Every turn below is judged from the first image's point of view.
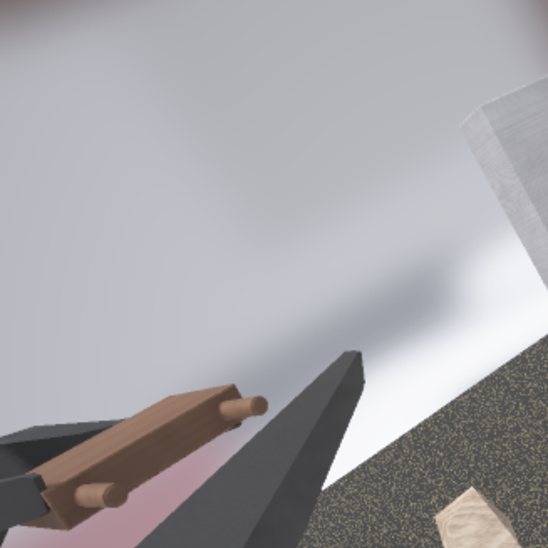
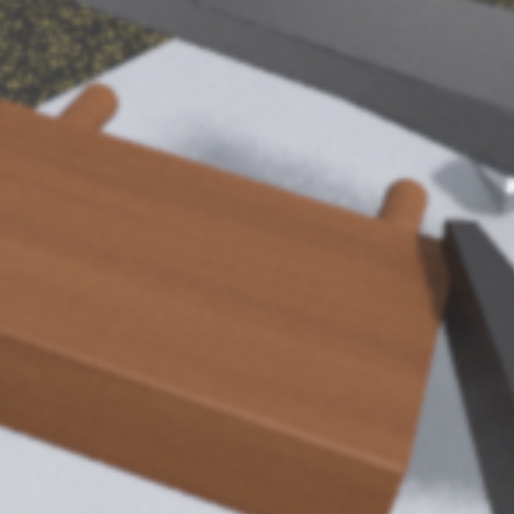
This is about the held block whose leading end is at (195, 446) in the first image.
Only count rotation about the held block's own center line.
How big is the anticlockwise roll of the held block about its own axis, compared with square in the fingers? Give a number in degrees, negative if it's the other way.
+10.6
